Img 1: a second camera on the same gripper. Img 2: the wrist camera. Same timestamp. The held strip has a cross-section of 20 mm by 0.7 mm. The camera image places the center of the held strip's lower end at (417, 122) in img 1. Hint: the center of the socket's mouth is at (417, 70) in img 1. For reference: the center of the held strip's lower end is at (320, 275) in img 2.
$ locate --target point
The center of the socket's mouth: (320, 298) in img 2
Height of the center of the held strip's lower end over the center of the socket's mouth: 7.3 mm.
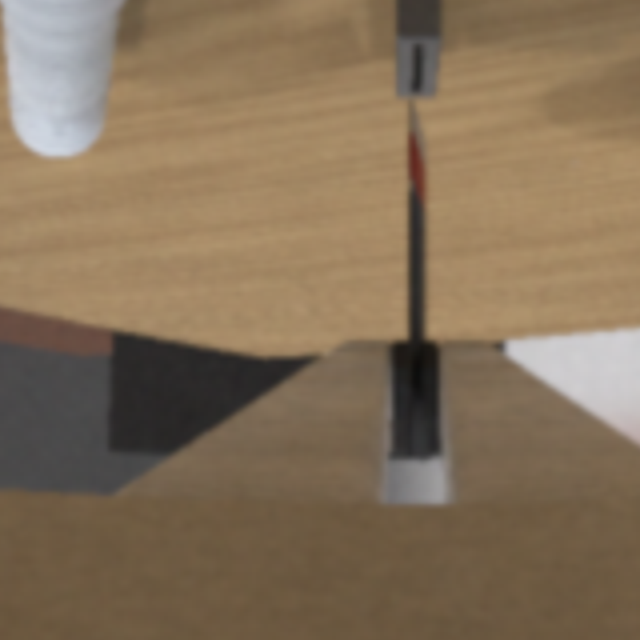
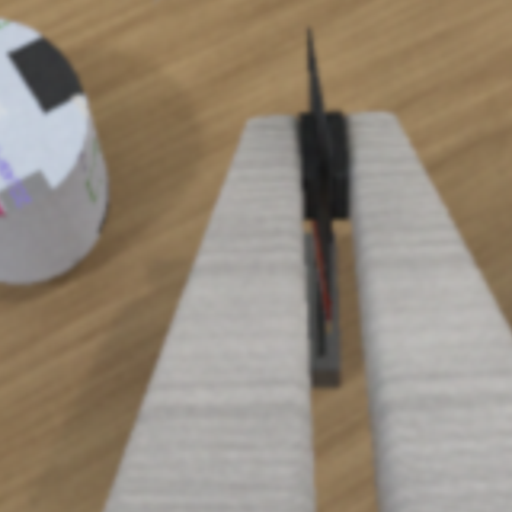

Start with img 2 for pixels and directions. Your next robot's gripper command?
Roll the held strip 6° clockwise, as seen from its back end. Then guide it straight in.
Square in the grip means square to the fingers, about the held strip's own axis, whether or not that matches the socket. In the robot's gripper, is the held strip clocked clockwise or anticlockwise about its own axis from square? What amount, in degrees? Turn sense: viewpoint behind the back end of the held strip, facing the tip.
Anticlockwise, 5°
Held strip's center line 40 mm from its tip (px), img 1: (417, 426)
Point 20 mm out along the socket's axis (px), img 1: (418, 216)
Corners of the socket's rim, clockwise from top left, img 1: (414, 44), (423, 45), (420, 94), (412, 94)
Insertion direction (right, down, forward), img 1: [0.00, -0.95, 0.32]
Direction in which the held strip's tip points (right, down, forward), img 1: [0.00, -0.95, 0.32]
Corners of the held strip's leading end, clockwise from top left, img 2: (309, 221), (314, 221), (331, 331), (326, 332)
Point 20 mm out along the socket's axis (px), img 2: (319, 230)
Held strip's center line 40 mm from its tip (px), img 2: (319, 110)
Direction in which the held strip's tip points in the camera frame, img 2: [0.02, 0.57, 0.82]
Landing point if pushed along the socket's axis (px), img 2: (320, 297)
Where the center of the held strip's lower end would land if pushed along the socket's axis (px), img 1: (417, 71)
